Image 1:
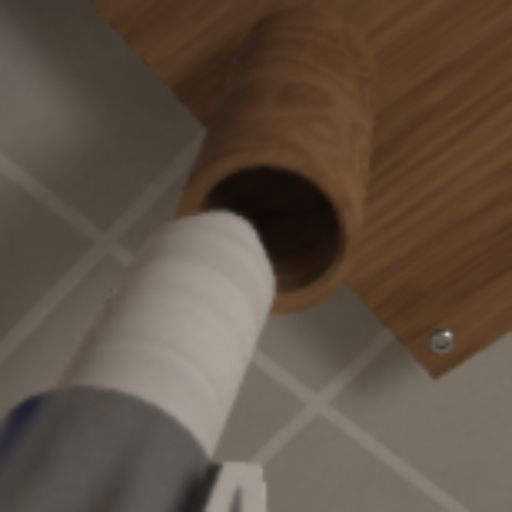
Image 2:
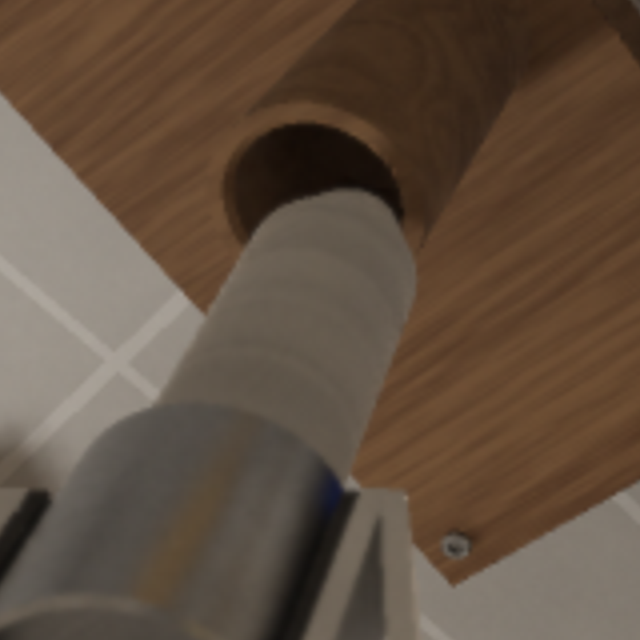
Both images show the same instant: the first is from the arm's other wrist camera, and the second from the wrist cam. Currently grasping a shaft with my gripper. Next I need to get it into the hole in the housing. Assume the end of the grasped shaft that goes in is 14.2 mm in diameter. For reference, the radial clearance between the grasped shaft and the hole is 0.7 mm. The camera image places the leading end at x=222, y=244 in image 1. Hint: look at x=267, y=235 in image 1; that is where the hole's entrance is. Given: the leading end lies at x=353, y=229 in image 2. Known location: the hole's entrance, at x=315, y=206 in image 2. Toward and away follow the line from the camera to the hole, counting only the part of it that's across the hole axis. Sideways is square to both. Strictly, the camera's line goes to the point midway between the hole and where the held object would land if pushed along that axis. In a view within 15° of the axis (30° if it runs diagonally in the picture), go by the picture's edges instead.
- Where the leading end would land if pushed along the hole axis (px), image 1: x=226, y=231
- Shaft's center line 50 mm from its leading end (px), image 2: x=184, y=583
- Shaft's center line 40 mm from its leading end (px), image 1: x=114, y=459
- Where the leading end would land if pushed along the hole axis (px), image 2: x=363, y=214
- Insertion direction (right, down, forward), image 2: [0.07, -0.44, 0.89]
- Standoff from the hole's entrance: 3.2 mm
